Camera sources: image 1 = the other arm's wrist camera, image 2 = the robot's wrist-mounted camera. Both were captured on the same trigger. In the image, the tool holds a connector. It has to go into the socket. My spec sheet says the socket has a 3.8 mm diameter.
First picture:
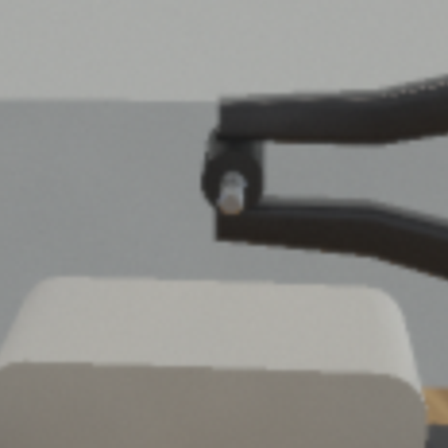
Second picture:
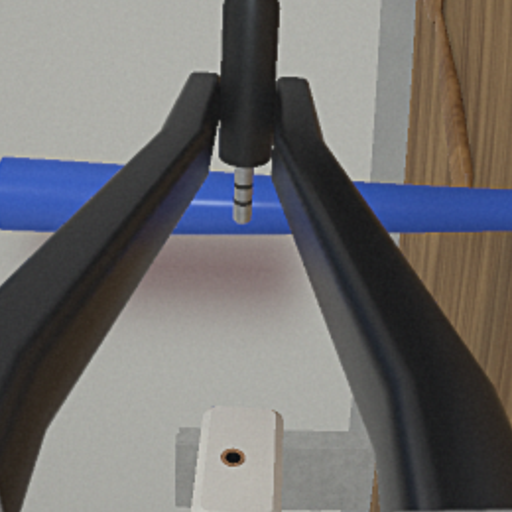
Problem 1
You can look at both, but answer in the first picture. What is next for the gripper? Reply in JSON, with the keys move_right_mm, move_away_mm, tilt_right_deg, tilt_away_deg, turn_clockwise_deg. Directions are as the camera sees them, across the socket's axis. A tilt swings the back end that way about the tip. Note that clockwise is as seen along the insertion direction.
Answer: {"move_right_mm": 0.0, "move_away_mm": 0.1, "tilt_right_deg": 0, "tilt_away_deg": 0, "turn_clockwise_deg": 0}
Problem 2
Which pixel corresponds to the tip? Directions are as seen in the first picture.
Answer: (230, 203)
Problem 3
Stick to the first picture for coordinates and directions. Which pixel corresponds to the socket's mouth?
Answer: (215, 356)
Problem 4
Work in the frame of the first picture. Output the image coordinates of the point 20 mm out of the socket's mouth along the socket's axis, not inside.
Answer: (220, 300)
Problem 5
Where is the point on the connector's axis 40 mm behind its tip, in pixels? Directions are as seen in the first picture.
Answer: (235, 148)
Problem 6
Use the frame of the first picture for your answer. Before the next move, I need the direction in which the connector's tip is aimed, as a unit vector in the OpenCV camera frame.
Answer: [-0.01, 0.38, -0.92]
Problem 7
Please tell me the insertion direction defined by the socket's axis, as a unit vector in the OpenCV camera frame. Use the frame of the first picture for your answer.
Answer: [-0.01, 0.38, -0.92]
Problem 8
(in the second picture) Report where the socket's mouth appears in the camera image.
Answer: (233, 457)
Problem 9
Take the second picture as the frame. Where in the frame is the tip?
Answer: (242, 220)
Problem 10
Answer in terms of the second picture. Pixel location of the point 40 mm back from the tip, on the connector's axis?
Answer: (250, 19)
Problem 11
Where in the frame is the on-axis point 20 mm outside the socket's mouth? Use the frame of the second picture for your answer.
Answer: (235, 399)
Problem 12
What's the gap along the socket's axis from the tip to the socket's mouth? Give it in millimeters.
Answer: 67.4 mm
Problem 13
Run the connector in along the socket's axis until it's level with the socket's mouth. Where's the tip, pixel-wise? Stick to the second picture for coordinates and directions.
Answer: (232, 457)
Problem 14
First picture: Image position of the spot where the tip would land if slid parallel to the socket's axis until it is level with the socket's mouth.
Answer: (215, 355)
